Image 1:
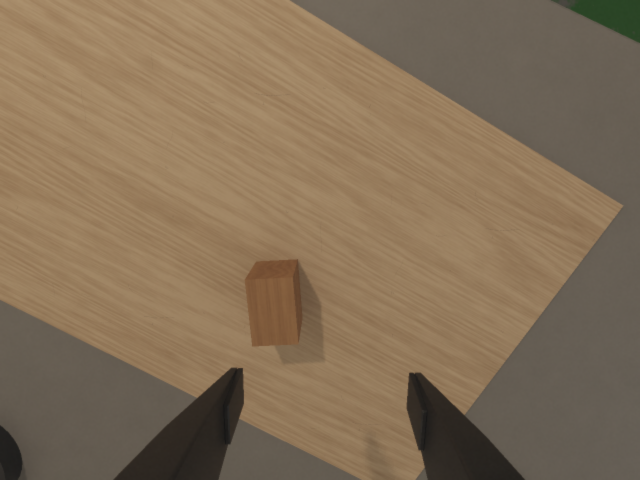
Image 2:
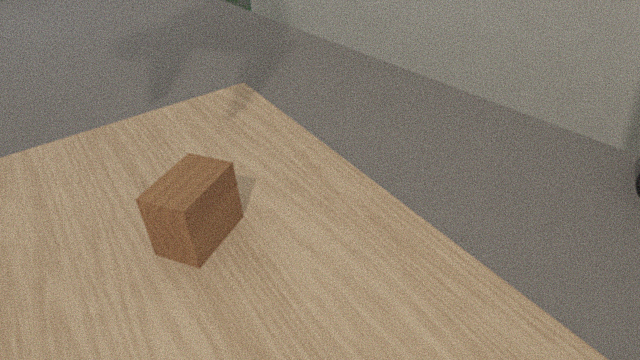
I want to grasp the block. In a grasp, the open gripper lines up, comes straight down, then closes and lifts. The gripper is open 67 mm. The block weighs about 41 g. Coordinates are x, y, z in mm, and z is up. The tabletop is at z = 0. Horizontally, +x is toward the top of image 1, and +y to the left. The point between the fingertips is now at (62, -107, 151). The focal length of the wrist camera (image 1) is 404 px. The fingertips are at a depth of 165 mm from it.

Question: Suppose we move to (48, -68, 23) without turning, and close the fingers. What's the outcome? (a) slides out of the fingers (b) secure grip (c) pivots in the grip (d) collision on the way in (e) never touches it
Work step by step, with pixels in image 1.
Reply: Open fingertips: (227, 299) and (319, 302)
Their height above the table: 23 mm
Way in: clear.
The fingers overlap it by 20 mm from their tips.
Width at the pads: 33 mm
Once gripped, the pads press on it head-on.
Weight: about 41 g
Center of mass: (276, 300), 1 mm horizontally from the middle of where it's gripped
The pads can hold that.
Answer: b
